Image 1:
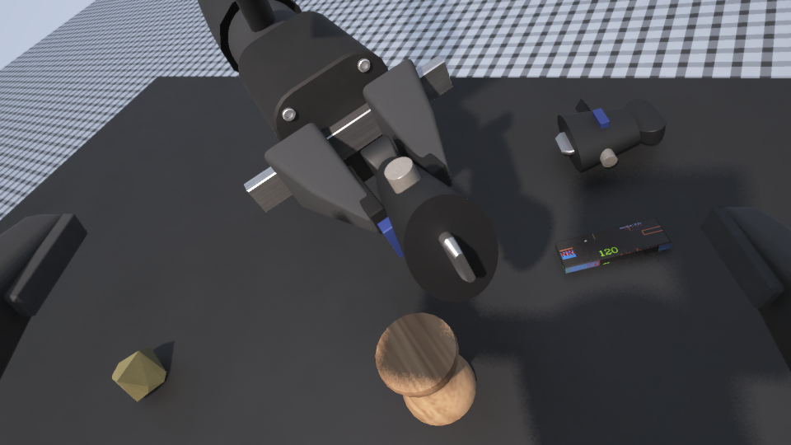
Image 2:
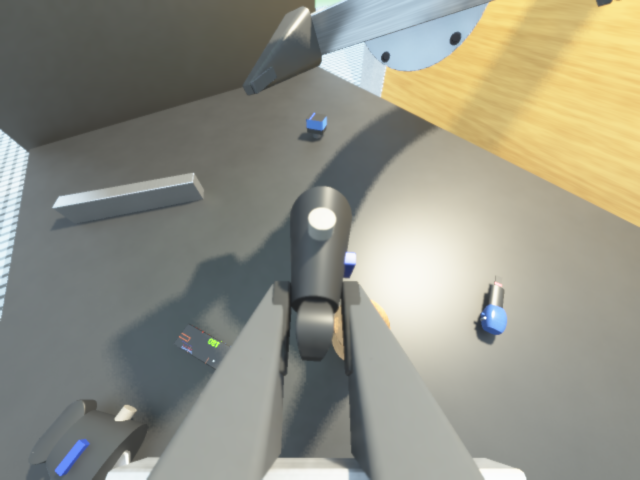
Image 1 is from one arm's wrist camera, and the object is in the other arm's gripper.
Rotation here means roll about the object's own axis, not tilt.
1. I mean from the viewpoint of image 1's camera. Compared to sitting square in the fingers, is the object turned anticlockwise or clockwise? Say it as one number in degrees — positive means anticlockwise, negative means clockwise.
2
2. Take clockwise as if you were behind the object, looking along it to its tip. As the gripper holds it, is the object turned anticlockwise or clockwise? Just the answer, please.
clockwise
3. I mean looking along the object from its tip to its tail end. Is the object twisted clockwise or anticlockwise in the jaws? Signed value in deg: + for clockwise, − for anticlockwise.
-2
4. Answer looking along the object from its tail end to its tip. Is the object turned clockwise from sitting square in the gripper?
yes
